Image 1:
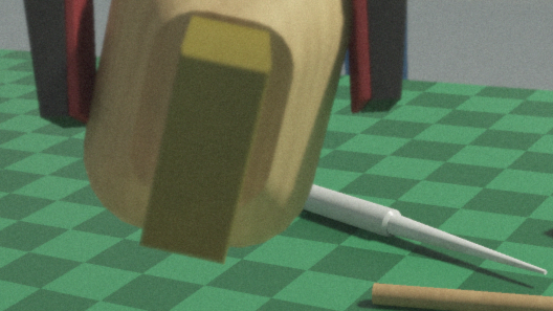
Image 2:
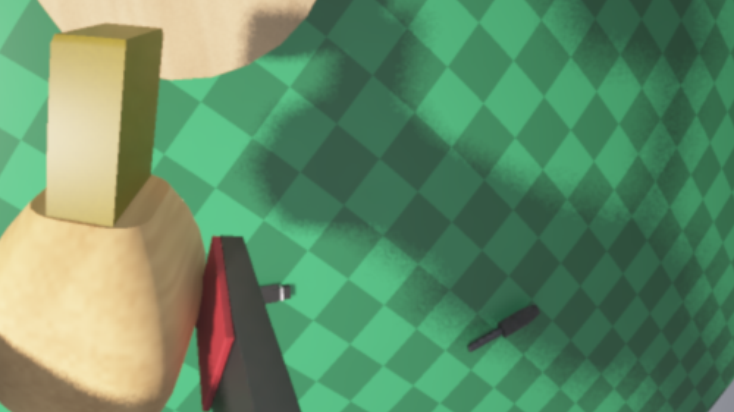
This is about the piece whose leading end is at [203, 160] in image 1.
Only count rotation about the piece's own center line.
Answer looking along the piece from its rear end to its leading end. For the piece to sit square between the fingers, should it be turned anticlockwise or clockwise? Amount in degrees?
Clockwise, 15.6°
